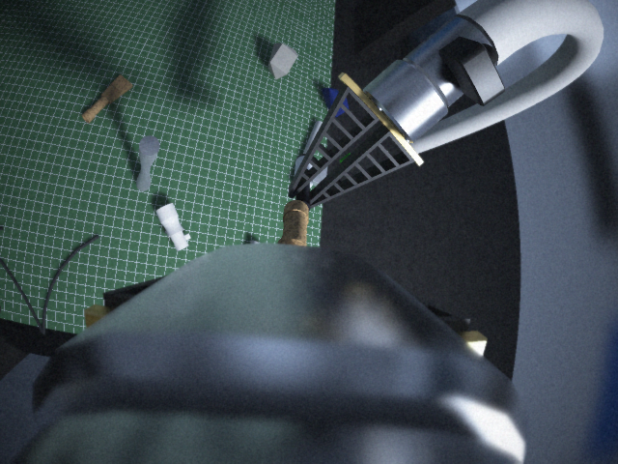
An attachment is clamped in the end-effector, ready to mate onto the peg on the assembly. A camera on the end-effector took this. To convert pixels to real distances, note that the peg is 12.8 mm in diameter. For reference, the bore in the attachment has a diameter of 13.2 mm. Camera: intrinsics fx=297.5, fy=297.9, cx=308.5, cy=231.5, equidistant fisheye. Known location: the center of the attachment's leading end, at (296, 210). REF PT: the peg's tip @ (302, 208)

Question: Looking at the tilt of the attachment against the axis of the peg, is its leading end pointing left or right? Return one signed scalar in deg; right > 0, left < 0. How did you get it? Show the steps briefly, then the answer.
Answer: Leading end at (296, 210)
30 mm back along its center line: (294, 235)
If it were straight, that would be at (294, 235)
The difference has a component of 0.2 px left
At about 1.58 px/mm, that's 0.2 / 1.58 = 0.1 mm
Its back end leans asin(0.1 / 30) = 0° that way
Answer: 0
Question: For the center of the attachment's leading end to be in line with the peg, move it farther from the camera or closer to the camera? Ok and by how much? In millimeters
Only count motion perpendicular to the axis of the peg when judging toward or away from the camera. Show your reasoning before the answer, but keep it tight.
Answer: Leading end at (296, 210), peg at (302, 208)
Gap along the axis ≈ 26.2 mm
Pushed straight on, it lands at (297, 192)
Its miss has a component of 16.3 px closer to the camera
Scale that way ≈ 1.07 px/mm
Offset = 16.3 / 1.07 = 15.2 mm
Answer: farther, 15.2 mm
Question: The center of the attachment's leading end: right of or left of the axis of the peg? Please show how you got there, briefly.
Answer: Leading end at (296, 210), peg at (302, 208)
Gap along the axis ≈ 26.2 mm
Pushed straight on, it lands at (297, 192)
Its miss has a component of 5.8 px left
Scale that way ≈ 1.25 px/mm
Offset = 5.8 / 1.25 = 4.6 mm
Answer: left
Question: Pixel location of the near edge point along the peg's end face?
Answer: (302, 204)
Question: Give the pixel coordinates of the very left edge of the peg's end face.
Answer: (296, 208)
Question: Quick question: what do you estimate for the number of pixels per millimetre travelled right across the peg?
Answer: 1.2
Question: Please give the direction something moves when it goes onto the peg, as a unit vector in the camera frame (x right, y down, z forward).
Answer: [0.00, -0.60, 0.80]
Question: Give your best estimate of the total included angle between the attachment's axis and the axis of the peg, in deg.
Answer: 0°
